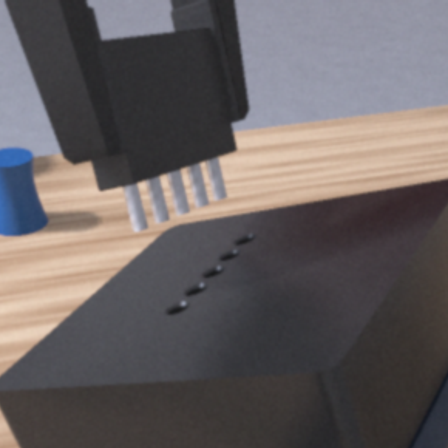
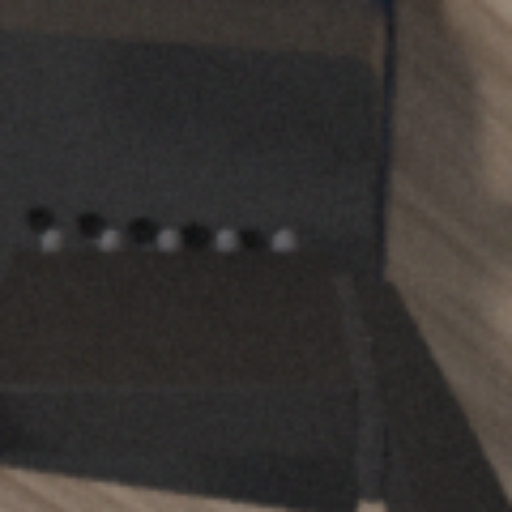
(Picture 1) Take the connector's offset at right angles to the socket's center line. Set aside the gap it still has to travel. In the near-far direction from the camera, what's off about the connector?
It's too far from the camera.
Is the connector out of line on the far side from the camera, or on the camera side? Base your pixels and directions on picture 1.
On the far side from the camera, 9 mm.
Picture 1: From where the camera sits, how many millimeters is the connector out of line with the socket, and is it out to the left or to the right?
2 mm, to the left
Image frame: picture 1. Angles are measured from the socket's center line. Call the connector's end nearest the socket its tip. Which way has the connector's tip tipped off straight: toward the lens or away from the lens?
Toward the lens, by 10.2°.
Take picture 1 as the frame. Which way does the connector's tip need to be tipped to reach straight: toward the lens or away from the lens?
Away from the lens, by 10.2°.
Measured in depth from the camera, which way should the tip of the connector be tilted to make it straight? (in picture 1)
Away from the camera
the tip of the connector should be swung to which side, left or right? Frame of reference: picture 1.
right
